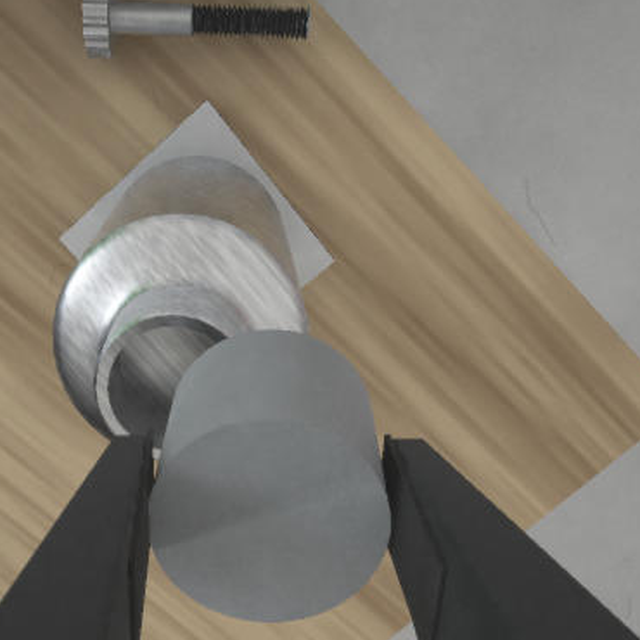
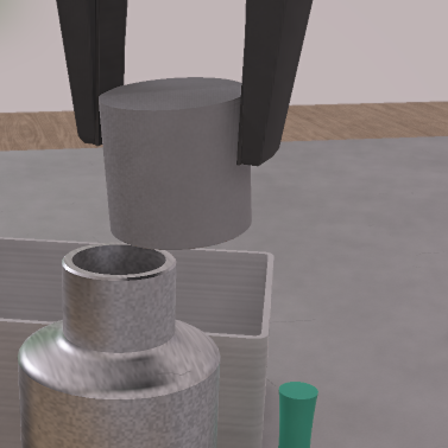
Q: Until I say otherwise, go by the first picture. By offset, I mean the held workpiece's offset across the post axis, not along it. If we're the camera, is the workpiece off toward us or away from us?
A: away from us
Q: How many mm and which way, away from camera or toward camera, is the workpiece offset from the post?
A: 0.8 mm away from the camera.
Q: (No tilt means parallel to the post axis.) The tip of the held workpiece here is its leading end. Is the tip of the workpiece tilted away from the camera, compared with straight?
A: No
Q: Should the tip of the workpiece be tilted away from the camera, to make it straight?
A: Yes
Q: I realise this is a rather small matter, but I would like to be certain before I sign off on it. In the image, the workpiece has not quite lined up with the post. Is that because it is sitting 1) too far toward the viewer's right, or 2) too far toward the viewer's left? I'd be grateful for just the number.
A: 1
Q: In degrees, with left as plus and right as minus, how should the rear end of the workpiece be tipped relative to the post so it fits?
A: -3°
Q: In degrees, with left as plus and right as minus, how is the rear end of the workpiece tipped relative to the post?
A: +3°
